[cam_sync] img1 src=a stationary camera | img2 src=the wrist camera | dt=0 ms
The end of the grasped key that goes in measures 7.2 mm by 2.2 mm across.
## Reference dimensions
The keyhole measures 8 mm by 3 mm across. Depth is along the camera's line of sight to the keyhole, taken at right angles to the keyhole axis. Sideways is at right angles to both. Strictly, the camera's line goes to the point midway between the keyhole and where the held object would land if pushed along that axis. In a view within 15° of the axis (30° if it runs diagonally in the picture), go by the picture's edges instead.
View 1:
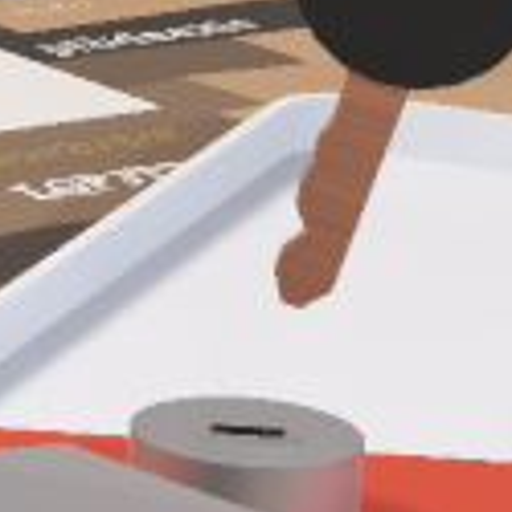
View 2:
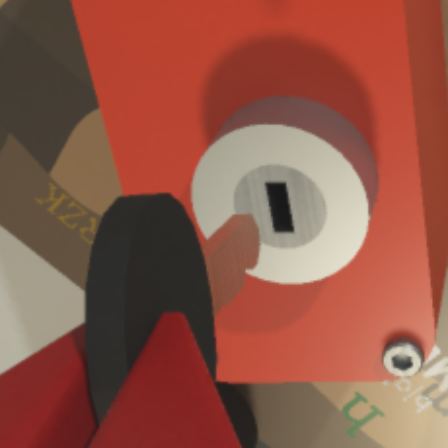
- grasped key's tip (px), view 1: (290, 302)
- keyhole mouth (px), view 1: (247, 431)
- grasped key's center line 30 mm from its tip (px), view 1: (387, 49)
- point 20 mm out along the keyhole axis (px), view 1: (260, 251)
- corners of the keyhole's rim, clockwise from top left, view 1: (209, 424), (284, 429), (285, 438), (210, 433)
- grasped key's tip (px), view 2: (251, 236)
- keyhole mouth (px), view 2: (280, 207)
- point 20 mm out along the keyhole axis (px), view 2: (245, 282)
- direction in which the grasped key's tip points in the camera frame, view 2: [0.03, -0.32, 0.95]
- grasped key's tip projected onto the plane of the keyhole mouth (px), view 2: (276, 184)
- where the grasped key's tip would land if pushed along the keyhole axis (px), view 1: (280, 433)
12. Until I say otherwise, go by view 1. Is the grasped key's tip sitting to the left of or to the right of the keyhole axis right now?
right
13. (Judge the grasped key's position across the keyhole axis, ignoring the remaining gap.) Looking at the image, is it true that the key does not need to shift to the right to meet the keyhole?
Yes
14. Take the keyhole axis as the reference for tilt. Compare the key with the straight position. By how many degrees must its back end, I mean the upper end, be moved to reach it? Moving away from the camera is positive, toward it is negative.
+3.0°
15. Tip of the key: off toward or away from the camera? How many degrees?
Away, 3.0°
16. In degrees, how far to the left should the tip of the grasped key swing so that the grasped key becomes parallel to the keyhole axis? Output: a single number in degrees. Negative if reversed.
-15.9
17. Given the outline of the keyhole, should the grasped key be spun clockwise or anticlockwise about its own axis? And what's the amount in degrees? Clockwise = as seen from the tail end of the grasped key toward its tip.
clockwise, 0.7°
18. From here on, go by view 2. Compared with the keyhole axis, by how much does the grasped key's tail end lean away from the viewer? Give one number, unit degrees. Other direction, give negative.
-15.5
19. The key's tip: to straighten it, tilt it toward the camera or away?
Toward, by 15.5°.
